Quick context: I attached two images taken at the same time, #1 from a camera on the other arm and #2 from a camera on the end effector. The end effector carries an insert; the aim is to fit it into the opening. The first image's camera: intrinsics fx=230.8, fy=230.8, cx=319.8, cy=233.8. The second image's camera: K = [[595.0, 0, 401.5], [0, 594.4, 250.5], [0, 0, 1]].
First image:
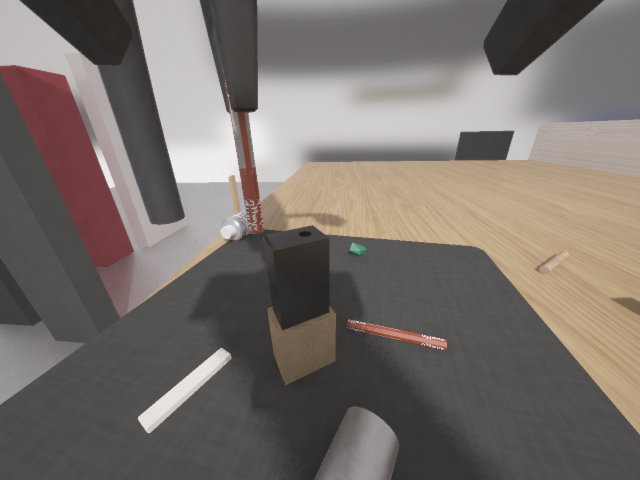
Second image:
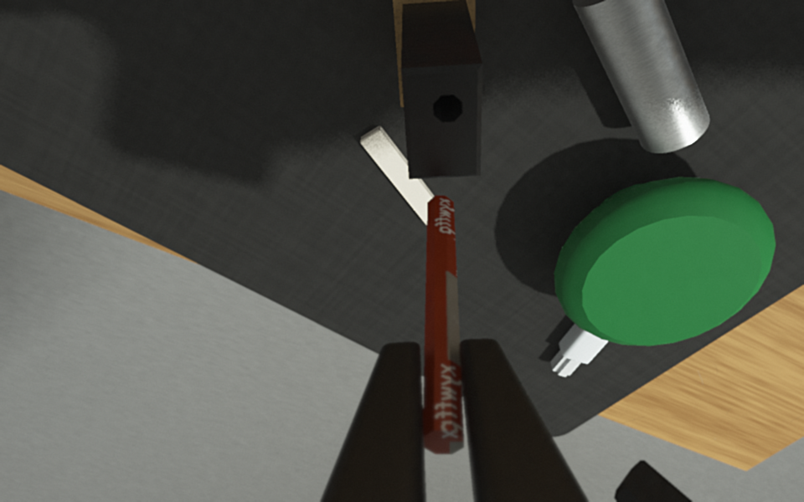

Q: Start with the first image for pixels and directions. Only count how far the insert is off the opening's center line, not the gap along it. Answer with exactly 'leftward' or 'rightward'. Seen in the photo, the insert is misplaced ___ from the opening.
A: leftward
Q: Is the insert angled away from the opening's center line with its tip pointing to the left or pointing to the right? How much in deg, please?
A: Right, 0.4 deg
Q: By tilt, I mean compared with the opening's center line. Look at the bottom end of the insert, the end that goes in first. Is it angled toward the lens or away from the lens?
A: toward
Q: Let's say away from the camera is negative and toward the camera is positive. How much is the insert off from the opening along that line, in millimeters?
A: +4.5 mm
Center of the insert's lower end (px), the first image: (256, 230)
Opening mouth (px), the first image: (305, 233)
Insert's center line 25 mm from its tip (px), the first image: (249, 181)
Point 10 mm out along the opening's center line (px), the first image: (304, 217)
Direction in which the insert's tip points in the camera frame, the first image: [0.03, 0.93, 0.37]
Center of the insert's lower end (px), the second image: (440, 206)
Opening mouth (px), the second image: (447, 108)
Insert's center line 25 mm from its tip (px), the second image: (441, 264)
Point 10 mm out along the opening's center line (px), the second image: (450, 126)
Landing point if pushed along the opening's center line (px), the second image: (439, 194)
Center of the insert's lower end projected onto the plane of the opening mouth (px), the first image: (258, 241)
